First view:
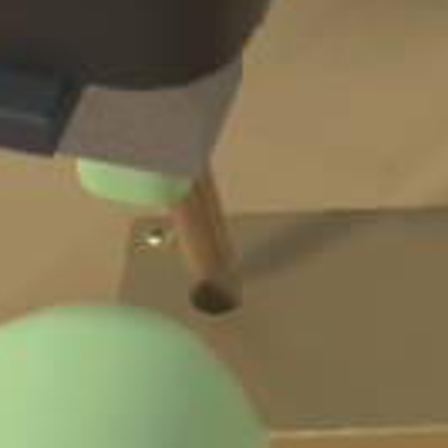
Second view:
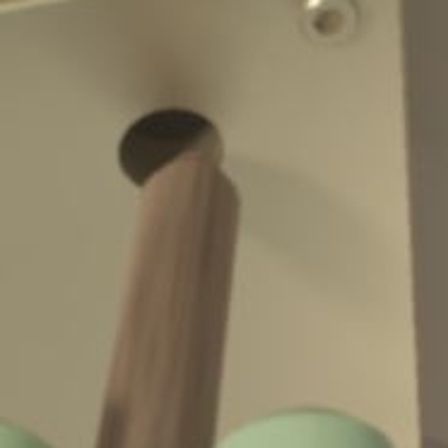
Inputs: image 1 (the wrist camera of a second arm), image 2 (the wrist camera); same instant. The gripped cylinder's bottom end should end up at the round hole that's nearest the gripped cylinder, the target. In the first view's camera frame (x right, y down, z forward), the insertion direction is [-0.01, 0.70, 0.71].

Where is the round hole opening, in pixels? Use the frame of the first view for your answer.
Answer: [217, 294]
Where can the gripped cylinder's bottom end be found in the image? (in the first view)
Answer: [215, 274]
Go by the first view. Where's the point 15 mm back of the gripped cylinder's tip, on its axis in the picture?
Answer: [197, 213]
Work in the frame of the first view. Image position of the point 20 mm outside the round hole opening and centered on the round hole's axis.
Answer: [196, 200]
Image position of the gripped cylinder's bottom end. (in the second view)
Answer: [195, 166]
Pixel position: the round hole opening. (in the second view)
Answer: [171, 152]
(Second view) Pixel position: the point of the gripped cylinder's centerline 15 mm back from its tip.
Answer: [177, 293]
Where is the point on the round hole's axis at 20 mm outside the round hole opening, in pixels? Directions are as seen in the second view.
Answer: [180, 320]
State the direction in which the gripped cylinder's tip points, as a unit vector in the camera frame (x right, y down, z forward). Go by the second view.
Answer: [0.17, -0.73, 0.66]
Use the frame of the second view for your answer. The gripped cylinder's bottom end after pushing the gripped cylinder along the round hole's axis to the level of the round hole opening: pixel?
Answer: [194, 147]
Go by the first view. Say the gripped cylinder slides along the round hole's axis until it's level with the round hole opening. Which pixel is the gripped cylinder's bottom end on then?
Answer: [218, 285]
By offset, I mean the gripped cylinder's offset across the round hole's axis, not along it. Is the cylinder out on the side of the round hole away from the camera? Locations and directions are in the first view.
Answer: Yes
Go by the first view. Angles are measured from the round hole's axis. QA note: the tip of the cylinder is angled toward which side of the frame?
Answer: Right
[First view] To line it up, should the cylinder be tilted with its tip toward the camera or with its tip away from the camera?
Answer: Tilt it 7° with its tip toward the camera.
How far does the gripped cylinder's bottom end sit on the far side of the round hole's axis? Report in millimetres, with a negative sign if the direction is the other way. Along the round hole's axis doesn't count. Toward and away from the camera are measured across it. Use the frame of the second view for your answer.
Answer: -0.3
